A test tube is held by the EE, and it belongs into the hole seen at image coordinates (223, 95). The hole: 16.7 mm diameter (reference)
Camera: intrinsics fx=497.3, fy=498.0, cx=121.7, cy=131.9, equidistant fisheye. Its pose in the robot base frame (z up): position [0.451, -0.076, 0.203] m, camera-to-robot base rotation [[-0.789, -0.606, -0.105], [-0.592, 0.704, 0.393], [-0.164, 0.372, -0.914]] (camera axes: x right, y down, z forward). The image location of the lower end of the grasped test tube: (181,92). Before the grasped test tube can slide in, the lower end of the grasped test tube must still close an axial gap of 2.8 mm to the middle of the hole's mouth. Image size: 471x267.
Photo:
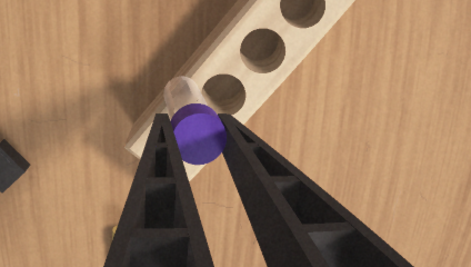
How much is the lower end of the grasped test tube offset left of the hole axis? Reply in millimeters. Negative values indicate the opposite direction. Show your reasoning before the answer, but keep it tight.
Leading end at (181,92), hole at (223,95)
Gap along the axis ≈ 2.8 mm
Pushed straight in, it lands at (181,90)
Its miss has a component of 42.3 px left
Scale that way ≈ 2.71 px/mm
Offset = 42.3 / 2.71 = 15.6 mm
Final answer: +15.6
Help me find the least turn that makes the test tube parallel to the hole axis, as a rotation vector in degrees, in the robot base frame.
[-7, 7, 0]
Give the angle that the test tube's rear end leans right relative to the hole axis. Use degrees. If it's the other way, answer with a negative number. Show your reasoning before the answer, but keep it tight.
Leading end at (181,92)
30 mm back along its center line: (191,120)
If it were straight, that would be at (175,121)
The difference has a component of 16.0 px right
At about 3.25 px/mm, that's 16.0 / 3.25 = 4.9 mm
Its rear end leans asin(4.9 / 30) = 9° that way, so its leading end points left
Final answer: +9
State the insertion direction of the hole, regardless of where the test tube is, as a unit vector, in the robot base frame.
[0.00, 0.00, -1.00]
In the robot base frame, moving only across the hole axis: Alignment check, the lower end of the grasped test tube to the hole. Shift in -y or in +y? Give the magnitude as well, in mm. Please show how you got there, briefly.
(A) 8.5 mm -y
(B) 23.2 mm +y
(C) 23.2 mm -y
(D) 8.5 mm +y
Move right ≈ 15.6 mm, along [-0.79, -0.61, 0.00]
Move away from the camera ≈ 1.3 mm, along [-0.61, 0.79, 0.00]
y: 15.6 × -0.61 + 1.3 × 0.79 = -8.5 mm
Final answer: A
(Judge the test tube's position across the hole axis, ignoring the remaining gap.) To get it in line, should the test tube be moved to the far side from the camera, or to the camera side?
To the far side from the camera, 1.3 mm.
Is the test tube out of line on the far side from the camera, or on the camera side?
On the camera side, 1.3 mm.
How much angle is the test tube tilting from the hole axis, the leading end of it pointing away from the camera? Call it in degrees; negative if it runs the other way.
+1
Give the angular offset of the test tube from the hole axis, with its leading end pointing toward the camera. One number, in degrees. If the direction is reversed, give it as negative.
-1
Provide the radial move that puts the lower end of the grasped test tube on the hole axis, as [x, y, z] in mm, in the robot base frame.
[-13.1, -8.5, 0.0]
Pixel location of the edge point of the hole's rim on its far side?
(222,116)
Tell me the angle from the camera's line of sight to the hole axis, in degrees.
18°
